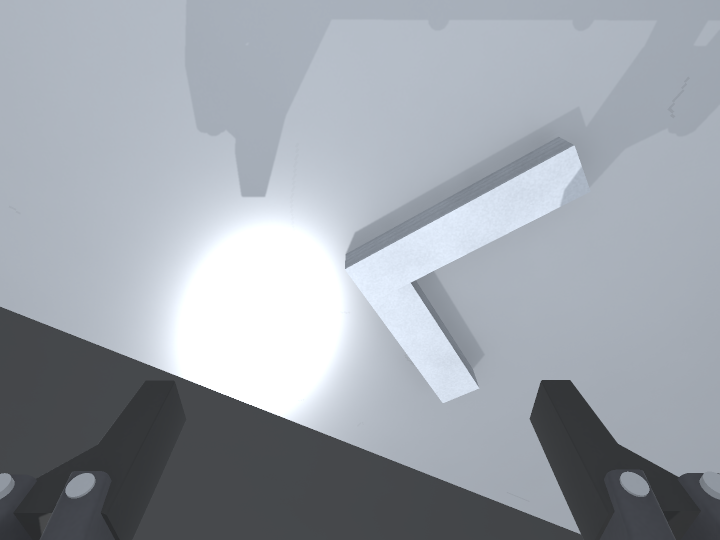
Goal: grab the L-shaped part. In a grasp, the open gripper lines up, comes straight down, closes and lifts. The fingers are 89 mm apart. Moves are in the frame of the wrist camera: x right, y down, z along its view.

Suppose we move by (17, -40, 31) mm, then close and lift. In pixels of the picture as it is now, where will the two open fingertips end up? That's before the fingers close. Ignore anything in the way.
(272, 247) and (546, 247)

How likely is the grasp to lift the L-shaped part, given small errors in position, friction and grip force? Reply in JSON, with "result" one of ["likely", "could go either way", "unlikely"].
{"result": "likely"}

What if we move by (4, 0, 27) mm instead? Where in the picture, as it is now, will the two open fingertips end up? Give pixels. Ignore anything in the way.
(230, 373) and (512, 372)

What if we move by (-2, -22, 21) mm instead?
(202, 306) and (498, 306)

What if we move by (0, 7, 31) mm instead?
(222, 393) and (494, 393)

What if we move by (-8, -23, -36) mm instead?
(41, 329) and (580, 329)
